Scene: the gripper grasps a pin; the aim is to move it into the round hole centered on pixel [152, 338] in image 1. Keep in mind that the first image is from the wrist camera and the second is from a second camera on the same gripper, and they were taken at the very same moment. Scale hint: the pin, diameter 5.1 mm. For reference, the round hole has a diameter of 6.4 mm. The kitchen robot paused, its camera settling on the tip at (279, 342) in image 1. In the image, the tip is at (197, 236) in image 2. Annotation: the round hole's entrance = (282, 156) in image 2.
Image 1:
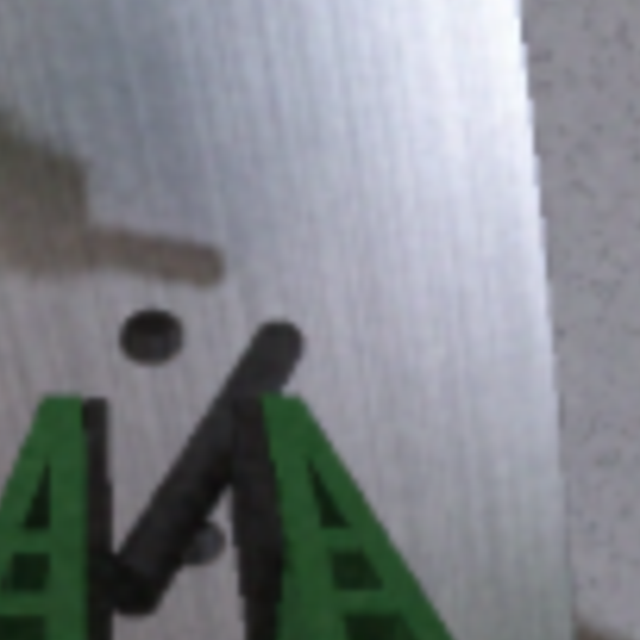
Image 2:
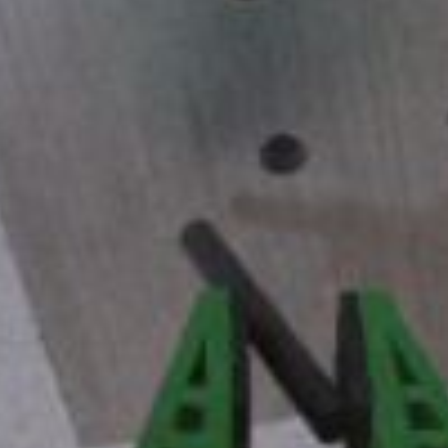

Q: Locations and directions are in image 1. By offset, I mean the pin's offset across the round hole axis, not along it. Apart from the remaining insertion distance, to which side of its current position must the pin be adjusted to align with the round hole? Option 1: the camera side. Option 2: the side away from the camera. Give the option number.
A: 2

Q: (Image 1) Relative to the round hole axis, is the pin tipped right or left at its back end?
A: Left

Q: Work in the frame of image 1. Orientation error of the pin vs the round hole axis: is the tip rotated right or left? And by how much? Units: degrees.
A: Right, 22°
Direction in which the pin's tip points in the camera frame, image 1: [0.37, -0.35, 0.86]
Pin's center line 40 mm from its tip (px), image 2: (329, 417)

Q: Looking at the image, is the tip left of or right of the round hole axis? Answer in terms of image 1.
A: Right

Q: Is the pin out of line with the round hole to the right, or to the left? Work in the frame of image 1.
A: right
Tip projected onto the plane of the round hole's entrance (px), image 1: (267, 288)
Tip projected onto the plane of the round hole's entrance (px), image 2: (198, 192)
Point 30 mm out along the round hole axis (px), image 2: (293, 278)
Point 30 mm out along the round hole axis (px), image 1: (165, 501)
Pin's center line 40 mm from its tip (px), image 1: (136, 579)
